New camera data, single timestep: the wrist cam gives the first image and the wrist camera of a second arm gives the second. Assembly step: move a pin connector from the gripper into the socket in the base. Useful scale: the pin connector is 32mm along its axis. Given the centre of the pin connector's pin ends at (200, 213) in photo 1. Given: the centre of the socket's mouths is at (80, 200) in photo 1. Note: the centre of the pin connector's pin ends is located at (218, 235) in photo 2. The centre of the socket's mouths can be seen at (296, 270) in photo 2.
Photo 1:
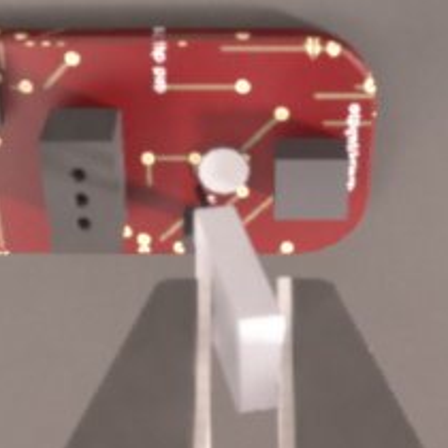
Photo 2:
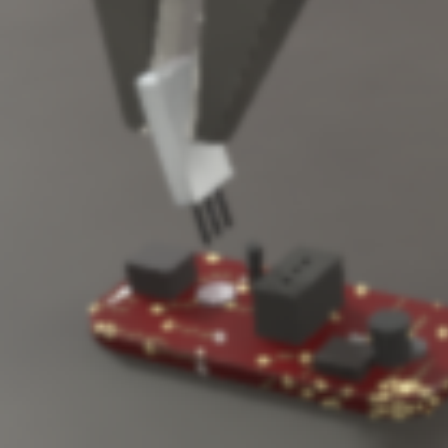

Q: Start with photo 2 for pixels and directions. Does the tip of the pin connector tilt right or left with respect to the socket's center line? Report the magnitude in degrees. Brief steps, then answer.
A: Tip at (218, 235)
30 mm back along its center line: (168, 79)
If it were straight, that would be at (202, 79)
The difference has a component of 33.9 px left
At about 5.96 px/mm, that's 33.9 / 5.96 = 5.7 mm
Its tail end leans asin(5.7 / 30) = 11° that way, so its tip points right
Answer: Right, 11°
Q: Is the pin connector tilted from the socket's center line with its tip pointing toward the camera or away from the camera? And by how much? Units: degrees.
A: Toward, 7°
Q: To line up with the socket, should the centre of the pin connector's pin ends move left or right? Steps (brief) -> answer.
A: Tip at (218, 235), socket at (296, 270)
Gap along the axis ≈ 4.1 mm
Pushed straight in, it lands at (221, 255)
Its miss has a component of 74.1 px left
Scale that way ≈ 5.74 px/mm
Offset = 74.1 / 5.74 = 12.9 mm
Answer: Right
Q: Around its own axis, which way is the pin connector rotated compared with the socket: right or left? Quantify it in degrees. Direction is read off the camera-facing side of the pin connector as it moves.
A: 0°
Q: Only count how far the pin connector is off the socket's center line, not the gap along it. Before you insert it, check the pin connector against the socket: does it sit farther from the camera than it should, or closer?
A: Farther
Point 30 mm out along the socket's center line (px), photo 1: (44, 341)
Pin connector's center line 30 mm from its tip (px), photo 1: (255, 355)
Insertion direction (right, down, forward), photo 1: [0.01, -0.60, 0.80]
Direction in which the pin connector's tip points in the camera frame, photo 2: [0.24, 0.90, 0.37]
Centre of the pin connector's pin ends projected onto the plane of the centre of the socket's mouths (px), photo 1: (201, 197)
